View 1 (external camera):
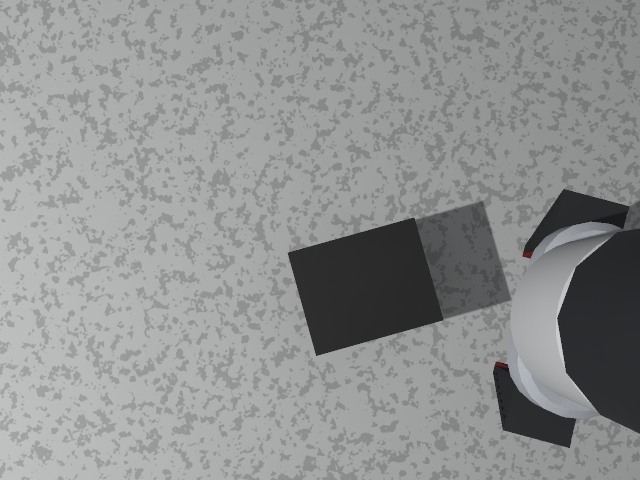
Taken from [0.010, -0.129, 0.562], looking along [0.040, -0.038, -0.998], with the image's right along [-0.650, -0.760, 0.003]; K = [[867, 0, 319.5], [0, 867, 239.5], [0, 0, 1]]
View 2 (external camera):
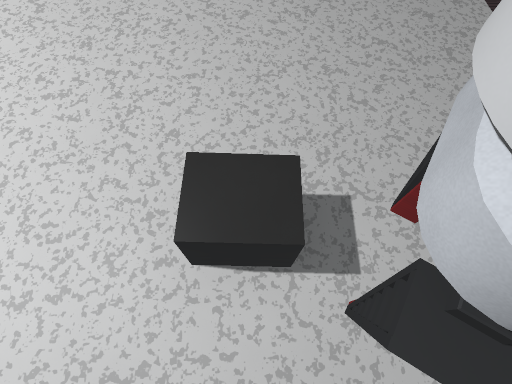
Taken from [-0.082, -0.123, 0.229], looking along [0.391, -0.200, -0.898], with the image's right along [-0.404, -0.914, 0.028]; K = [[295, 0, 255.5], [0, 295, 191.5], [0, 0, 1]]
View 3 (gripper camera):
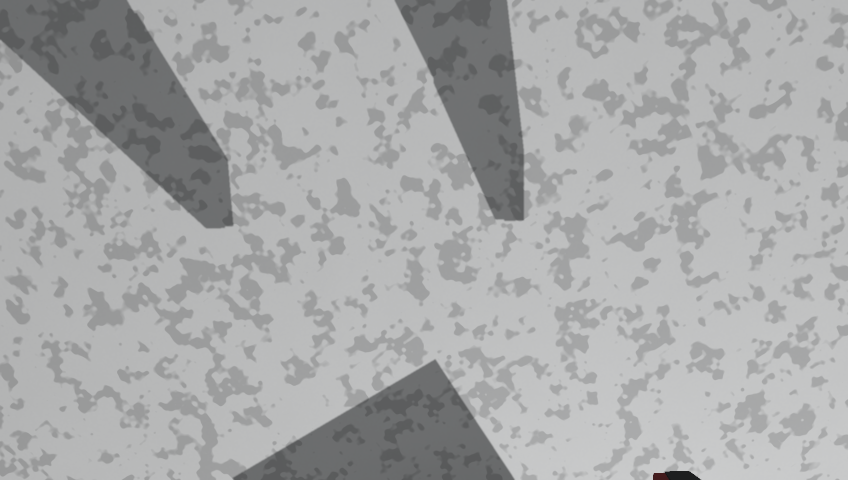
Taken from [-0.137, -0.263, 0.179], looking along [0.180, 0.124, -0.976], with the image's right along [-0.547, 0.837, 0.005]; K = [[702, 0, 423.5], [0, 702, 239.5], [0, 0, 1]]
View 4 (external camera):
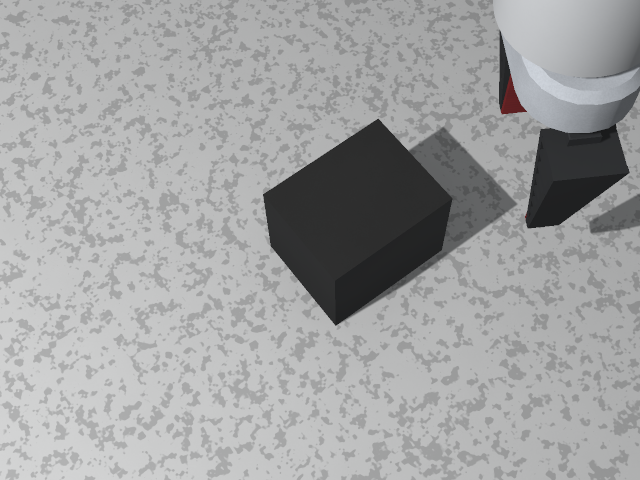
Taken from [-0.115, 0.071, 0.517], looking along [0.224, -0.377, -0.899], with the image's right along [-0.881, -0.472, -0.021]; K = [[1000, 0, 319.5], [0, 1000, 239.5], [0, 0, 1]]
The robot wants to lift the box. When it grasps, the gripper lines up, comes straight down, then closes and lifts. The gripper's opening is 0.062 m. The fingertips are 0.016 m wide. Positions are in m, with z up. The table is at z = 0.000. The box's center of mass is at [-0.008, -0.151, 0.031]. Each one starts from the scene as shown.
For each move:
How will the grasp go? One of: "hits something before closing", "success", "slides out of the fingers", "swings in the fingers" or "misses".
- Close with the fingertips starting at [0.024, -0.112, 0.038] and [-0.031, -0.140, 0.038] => hits something before closing
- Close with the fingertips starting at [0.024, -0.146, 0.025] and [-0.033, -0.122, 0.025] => hits something before closing
